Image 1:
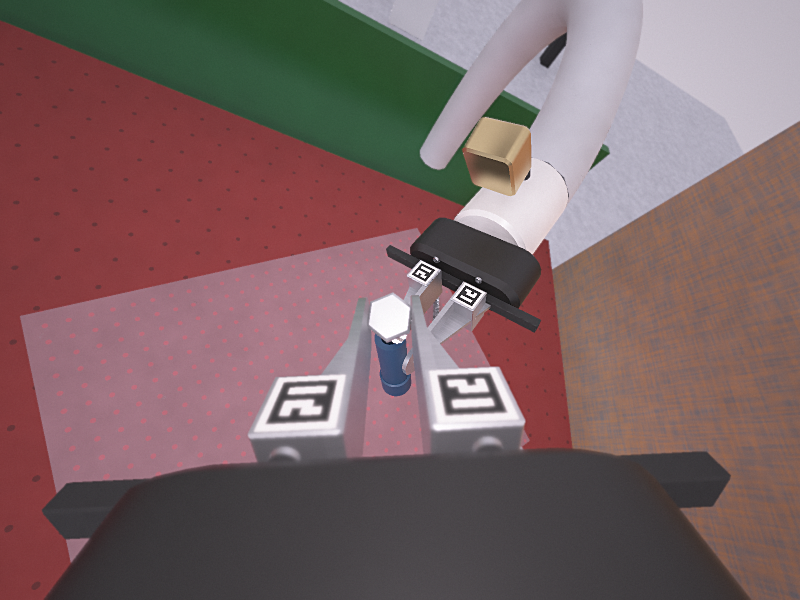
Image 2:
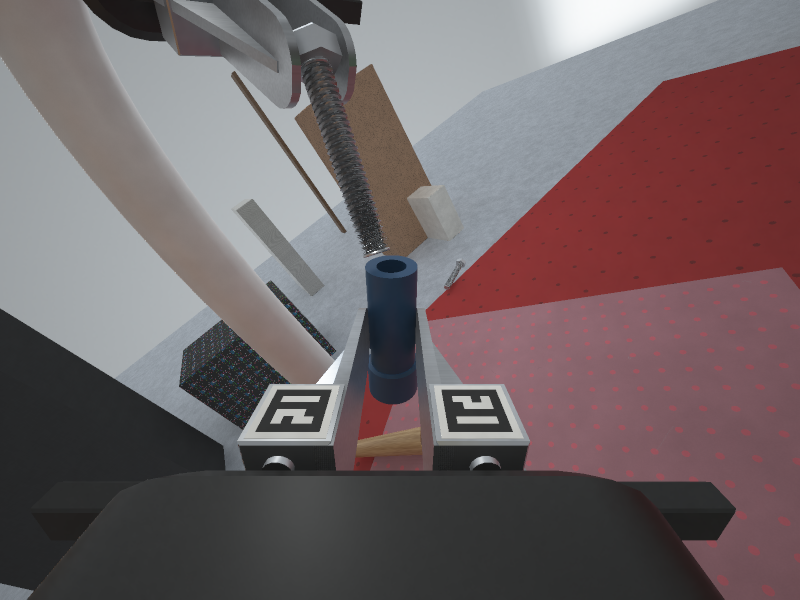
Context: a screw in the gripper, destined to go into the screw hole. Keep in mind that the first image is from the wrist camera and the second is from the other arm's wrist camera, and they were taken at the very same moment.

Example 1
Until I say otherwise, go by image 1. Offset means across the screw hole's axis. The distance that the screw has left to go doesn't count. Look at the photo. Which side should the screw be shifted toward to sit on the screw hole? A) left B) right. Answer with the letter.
A

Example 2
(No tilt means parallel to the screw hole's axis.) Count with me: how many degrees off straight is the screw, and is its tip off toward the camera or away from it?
28 degrees, away from the camera.

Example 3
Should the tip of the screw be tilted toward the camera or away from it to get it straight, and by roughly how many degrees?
Toward the camera, 28°

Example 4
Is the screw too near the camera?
Yes
